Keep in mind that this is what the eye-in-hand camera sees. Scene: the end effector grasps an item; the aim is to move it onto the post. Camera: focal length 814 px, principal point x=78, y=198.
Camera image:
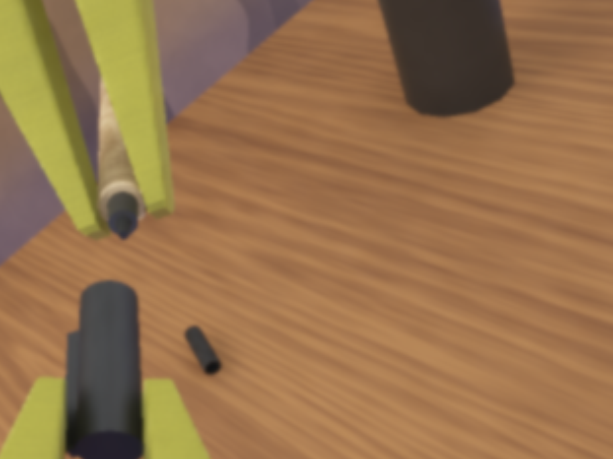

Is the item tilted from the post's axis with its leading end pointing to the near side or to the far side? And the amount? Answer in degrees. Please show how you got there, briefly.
Leading end at x=108, y=299
30 mm back along its center line: x=109, y=432
If it were straight, that would be at x=108, y=399
The difference has a component of 37.8 px to the far side
At about 4.7 px/mm, that's 37.8 / 4.7 = 8.0 mm
Its rear end leans asin(8.0 / 30) = 15° that way, so its leading end points to the near side
Answer: near side, 15 degrees
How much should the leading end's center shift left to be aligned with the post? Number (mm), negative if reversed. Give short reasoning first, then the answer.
Leading end at x=108, y=299, post at x=123, y=235
Gap along the axis ≈ 19.5 mm
Pushed straight on, it lands at x=108, y=250
Its miss has a component of 15.1 px left
Scale that way ≈ 4.6 px/mm
Offset = 15.1 / 4.6 = 3.3 mm
Answer: -3.3
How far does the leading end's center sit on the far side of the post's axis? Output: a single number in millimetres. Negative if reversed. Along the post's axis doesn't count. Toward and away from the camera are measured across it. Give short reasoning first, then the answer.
Leading end at x=108, y=299, post at x=123, y=235
Gap along the axis ≈ 19.5 mm
Pushed straight on, it lands at x=108, y=250
Its miss has a component of 14.6 px to the far side
Scale that way ≈ 4.03 px/mm
Offset = 14.6 / 4.03 = 3.6 mm
Answer: 3.6
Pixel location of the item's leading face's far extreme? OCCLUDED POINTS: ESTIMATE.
x=109, y=318
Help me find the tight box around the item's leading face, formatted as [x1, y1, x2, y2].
[79, 279, 138, 318]
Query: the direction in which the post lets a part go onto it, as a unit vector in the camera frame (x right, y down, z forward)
[0.03, -0.44, 0.90]
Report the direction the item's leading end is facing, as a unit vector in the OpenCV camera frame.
[0.02, -0.66, 0.75]
